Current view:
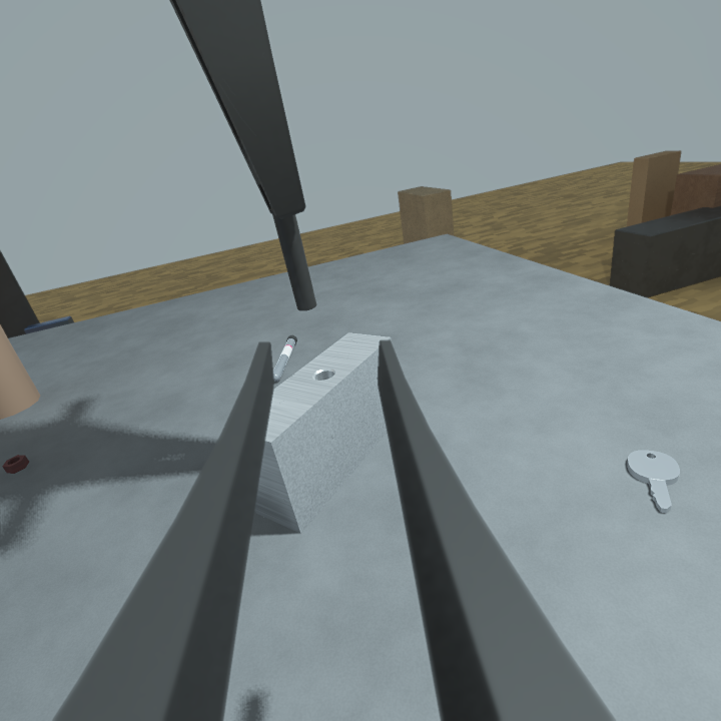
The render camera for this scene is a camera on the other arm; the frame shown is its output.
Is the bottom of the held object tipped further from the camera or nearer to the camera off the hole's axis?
Further
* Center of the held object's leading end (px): (307, 306)
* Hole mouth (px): (324, 374)
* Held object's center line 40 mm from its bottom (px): (288, 231)
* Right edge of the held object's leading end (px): (316, 304)
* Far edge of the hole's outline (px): (322, 369)
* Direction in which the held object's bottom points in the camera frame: [0.16, 0.82, 0.55]
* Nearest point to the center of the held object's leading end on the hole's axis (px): (308, 306)
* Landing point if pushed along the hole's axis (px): (323, 373)
